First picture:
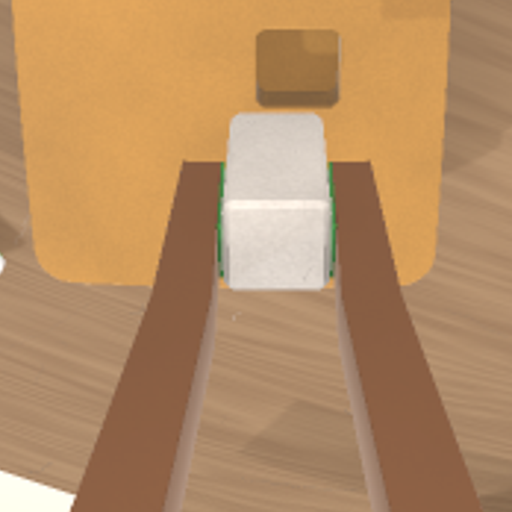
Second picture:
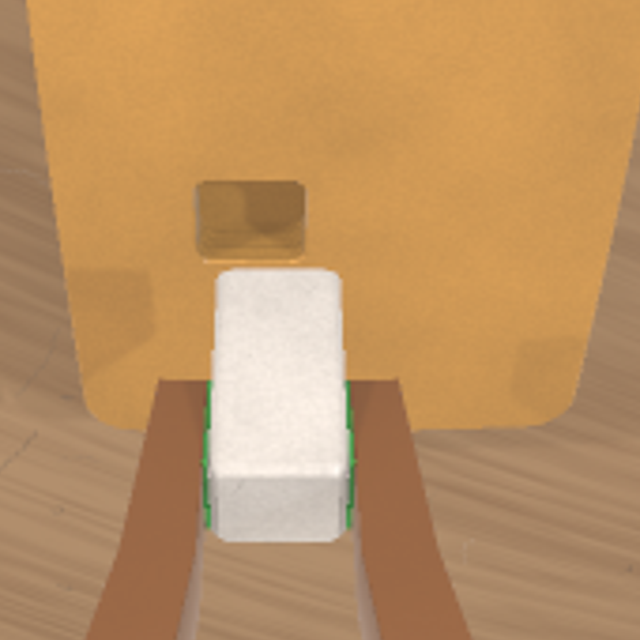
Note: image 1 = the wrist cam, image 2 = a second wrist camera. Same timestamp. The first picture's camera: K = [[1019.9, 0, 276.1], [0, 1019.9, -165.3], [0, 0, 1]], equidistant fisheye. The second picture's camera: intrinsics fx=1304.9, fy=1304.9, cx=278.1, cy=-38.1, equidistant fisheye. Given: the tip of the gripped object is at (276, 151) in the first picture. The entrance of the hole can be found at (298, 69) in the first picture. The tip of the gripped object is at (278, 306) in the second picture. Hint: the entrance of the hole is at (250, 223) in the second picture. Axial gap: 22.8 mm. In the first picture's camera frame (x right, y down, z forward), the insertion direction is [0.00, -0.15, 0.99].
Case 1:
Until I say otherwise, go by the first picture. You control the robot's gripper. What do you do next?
Move the gripped object 4.3 mm right and 6.3 mm to the near side. Then push it straight in.
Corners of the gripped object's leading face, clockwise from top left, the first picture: (236, 115), (316, 115), (315, 185), (237, 185)
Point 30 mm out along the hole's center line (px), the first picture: (301, 136)
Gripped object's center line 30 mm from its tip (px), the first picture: (276, 241)
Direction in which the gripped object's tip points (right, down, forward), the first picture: [0.00, -0.15, 0.99]
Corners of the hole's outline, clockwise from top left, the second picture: (193, 181), (306, 182), (305, 262), (197, 261)
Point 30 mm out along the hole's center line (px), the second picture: (247, 379)
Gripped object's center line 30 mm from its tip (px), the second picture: (278, 493)
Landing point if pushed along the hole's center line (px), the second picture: (278, 191)
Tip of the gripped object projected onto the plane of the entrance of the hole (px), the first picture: (276, 99)
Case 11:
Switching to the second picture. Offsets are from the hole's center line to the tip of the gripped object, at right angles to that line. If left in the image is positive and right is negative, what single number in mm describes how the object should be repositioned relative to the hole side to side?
+4.0 mm
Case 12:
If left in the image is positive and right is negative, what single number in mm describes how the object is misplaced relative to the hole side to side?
-4.0 mm
